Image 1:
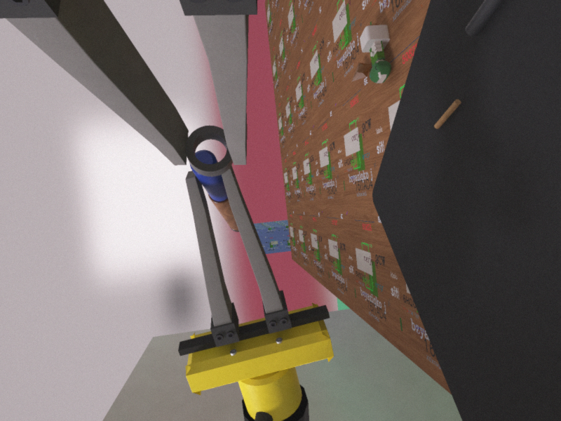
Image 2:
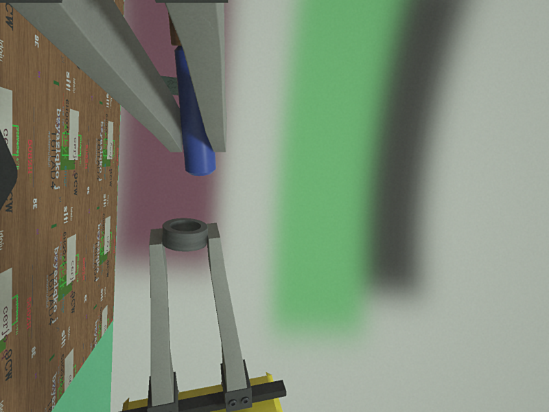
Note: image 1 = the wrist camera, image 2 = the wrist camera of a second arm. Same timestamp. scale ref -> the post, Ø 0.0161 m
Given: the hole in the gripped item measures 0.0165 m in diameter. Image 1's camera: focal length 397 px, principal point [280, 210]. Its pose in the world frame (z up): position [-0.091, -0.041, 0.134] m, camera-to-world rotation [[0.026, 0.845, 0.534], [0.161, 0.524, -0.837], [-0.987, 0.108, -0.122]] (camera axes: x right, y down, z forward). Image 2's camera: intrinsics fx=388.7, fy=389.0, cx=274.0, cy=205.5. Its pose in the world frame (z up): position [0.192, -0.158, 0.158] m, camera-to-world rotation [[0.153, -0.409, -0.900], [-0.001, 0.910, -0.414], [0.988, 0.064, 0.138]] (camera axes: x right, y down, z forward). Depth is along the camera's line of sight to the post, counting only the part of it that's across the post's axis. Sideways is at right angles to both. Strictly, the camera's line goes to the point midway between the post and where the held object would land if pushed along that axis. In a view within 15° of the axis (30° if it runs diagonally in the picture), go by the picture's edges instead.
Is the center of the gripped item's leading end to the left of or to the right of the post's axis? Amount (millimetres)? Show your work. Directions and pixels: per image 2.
Leading end at [185, 225], post at [201, 172]
Gap along the axis ≈ 26.9 mm
Pushed straight on, it lands at [180, 177]
Its miss has a component of 20.5 px to the left
Scale that way ≈ 1.97 px/mm
Offset = 20.5 / 1.97 = 10.4 mm
=> 10.4 mm left

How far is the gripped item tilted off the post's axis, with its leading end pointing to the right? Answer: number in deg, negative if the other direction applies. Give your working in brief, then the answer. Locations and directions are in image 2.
Leading end at [185, 225]
10 mm back along its center line: [184, 242]
If it were straight, that would be at [187, 242]
The difference has a component of 2.4 px to the left
At about 1.89 px/mm, that's 2.4 / 1.89 = 1.3 mm
Its back end leans asin(1.3 / 10) = 7° that way, so its leading end points to the right
=> 7

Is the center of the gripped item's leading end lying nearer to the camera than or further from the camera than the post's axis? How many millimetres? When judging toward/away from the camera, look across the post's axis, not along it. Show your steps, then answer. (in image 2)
Image 2: leading end at [185, 225], post at [201, 172]
Image 1: leading end at [211, 154], post at [202, 161]
Let g be the gap along the axis, d the offset away from image 2's camera, and s the offset to the right in image 2
s ≈ -10.4 mm
In image 2 it looks 27.8 mm out along the axis: 0.95 g - 0.3 d - 0.01 s = 27.8
In image 1 it looks 0.9 mm out along the axis: 0.41 g + 0.79 d + 0.45 s = 0.9
Solving: g = 27.0 mm, d = -6.9 mm
=> 6.9 mm nearer
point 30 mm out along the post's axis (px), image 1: [190, 140]
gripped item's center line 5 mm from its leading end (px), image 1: [210, 151]
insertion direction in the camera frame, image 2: [0.00, -0.92, -0.38]
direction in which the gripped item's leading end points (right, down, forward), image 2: [0.11, -0.95, -0.30]
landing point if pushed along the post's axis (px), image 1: [219, 171]

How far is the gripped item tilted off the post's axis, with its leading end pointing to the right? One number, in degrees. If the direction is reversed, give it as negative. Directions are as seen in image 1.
-5

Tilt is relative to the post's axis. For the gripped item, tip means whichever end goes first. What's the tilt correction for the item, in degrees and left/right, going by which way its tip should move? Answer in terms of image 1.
5° right
